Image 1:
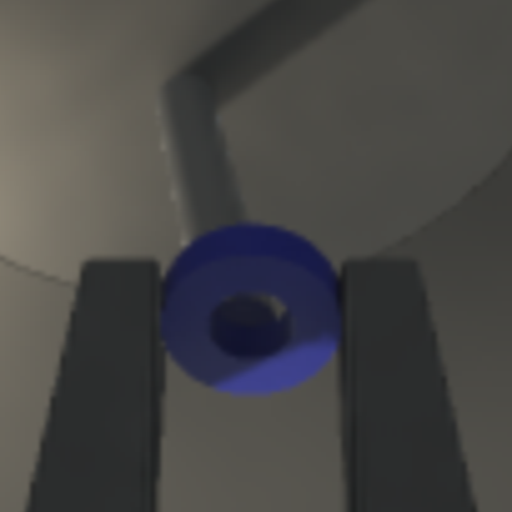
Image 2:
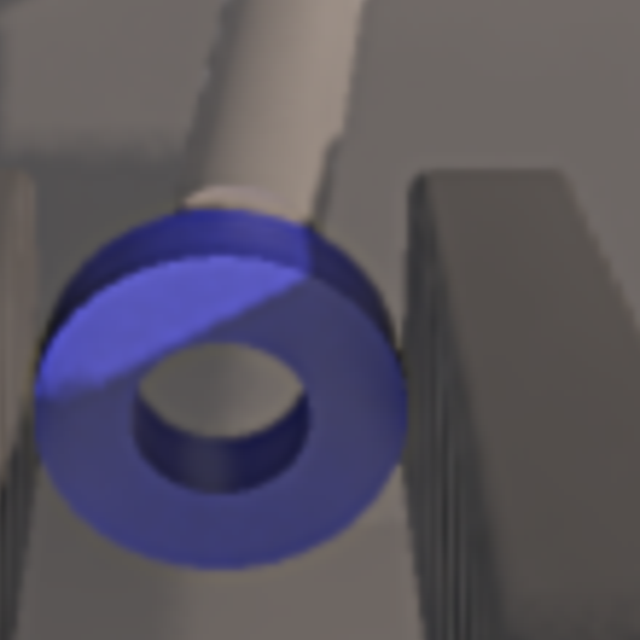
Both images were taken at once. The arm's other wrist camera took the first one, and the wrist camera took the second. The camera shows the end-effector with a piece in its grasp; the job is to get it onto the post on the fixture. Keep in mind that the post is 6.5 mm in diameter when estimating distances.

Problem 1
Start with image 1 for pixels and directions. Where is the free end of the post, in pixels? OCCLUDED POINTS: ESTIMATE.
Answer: [241, 330]
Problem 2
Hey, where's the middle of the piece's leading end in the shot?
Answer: [250, 292]
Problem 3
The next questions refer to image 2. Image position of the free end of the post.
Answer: [241, 250]
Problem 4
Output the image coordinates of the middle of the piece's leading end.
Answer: [220, 364]
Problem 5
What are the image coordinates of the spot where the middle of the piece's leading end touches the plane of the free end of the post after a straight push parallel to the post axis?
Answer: [226, 336]
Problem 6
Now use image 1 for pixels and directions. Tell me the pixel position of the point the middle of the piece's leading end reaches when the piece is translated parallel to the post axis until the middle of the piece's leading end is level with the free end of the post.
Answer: [248, 282]
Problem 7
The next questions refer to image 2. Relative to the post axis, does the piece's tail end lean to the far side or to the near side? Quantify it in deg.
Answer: near side, 10.7°
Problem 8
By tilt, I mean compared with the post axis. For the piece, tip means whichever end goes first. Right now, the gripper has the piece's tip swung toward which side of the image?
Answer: Left
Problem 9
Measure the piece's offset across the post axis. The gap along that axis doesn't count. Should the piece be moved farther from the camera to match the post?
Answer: No
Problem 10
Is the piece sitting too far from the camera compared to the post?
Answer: Yes
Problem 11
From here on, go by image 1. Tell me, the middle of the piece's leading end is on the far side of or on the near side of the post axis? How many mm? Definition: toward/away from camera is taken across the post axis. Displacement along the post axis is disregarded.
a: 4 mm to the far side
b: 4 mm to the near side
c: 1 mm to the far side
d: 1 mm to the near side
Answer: b
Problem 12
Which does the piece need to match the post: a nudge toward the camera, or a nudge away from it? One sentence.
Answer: It needs a nudge away from the camera.
